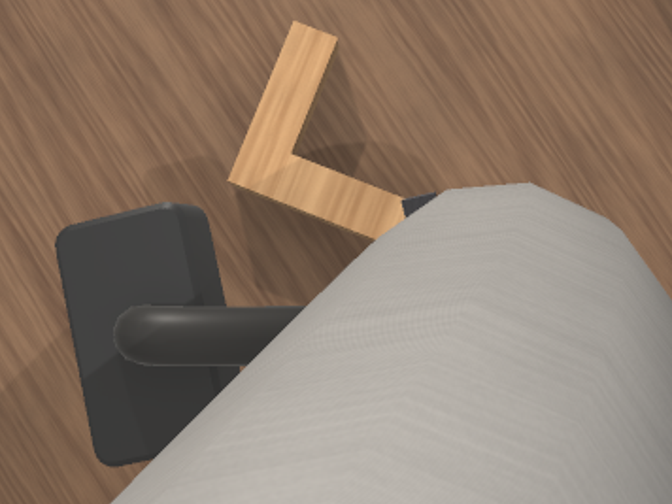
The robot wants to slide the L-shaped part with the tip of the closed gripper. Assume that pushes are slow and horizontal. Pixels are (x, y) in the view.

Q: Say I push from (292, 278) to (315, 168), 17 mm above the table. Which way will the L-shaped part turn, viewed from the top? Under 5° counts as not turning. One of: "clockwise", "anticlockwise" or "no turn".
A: no turn
